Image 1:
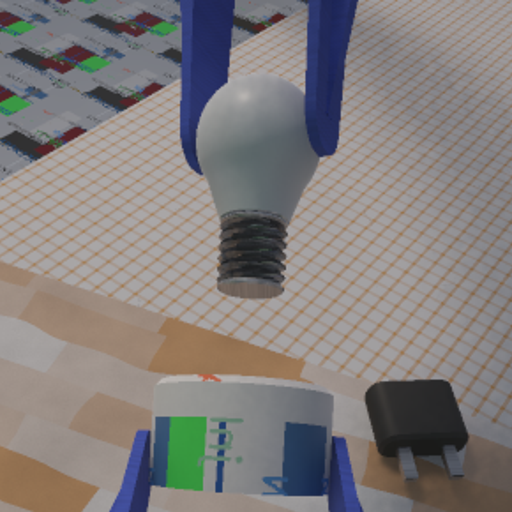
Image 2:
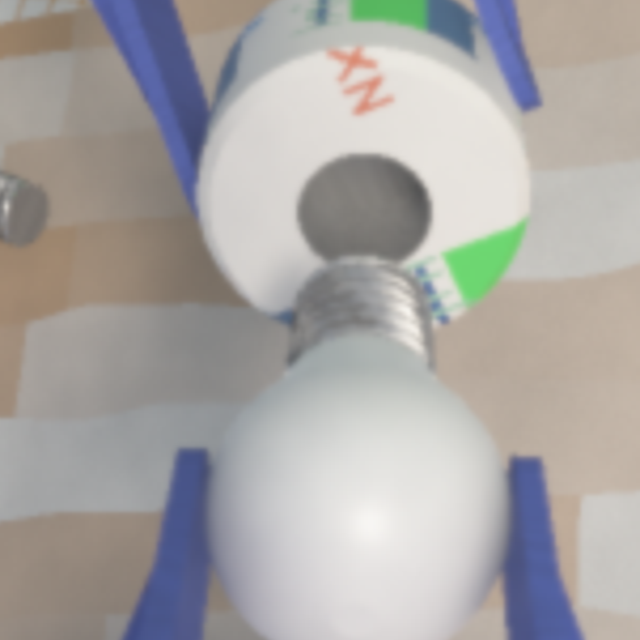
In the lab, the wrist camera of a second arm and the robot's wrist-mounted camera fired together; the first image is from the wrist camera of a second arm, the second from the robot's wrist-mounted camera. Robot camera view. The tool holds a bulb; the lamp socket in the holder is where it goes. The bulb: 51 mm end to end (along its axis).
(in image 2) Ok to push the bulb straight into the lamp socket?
Yes. It's lined up and straight, so push it straight in.
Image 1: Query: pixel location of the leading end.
[250, 291]
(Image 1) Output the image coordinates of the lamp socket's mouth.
[244, 386]
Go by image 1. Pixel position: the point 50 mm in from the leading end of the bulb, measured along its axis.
[262, 88]
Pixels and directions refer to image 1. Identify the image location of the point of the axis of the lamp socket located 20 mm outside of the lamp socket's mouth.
[249, 303]
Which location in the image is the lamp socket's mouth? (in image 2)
[364, 214]
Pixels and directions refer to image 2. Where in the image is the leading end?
[362, 313]
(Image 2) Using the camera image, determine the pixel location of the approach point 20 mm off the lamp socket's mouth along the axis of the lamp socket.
[362, 299]
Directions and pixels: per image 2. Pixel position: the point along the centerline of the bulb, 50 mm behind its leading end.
[355, 611]
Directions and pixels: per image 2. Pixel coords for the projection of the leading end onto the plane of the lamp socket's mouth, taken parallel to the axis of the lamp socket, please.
[364, 214]
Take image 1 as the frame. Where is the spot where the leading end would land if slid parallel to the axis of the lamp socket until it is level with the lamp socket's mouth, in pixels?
[244, 386]
